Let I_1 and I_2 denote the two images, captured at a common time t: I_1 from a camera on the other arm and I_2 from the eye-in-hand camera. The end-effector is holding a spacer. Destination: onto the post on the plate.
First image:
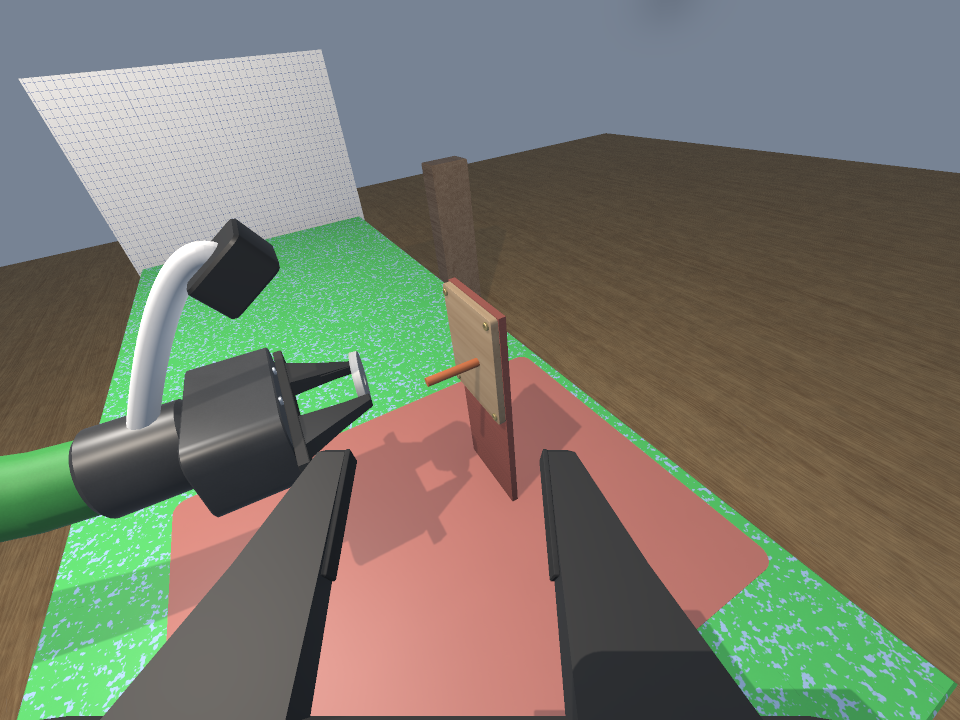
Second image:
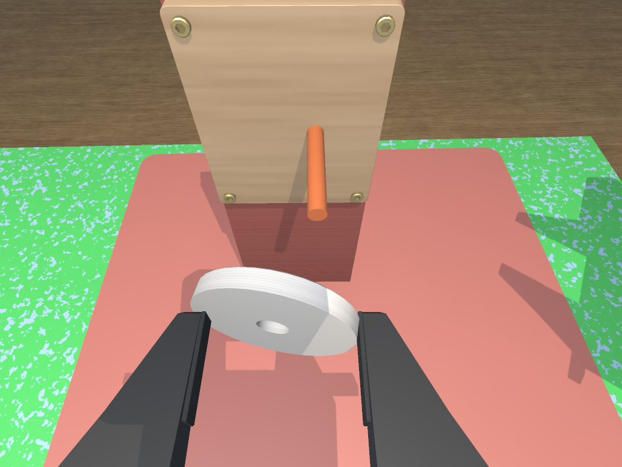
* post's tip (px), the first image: [426, 382]
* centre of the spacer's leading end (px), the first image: [364, 379]
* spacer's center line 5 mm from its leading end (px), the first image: [356, 381]
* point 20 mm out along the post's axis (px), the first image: [399, 393]
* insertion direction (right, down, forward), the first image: [0.87, -0.35, 0.34]
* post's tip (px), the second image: [317, 214]
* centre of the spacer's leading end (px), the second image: [278, 307]
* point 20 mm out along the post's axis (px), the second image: [318, 268]
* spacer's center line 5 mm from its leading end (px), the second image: [272, 327]
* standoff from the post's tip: 38 mm
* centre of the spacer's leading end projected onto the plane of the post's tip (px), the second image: [283, 187]
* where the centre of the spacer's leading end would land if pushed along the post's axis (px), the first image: [417, 359]
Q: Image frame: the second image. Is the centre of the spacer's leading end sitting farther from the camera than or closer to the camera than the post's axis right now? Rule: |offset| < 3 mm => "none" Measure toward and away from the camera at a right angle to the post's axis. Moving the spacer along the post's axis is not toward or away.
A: closer
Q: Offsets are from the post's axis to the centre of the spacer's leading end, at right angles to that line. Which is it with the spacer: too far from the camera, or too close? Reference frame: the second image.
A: Too close to the camera, 14 mm.
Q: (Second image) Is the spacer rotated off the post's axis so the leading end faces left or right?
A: right
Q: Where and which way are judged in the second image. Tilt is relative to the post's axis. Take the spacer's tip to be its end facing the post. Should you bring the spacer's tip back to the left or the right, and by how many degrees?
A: The left, 12°
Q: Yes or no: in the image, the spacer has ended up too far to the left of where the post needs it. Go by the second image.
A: Yes
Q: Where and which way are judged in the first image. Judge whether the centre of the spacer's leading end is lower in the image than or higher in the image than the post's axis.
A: higher
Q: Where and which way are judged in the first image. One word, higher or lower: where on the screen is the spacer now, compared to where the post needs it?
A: higher
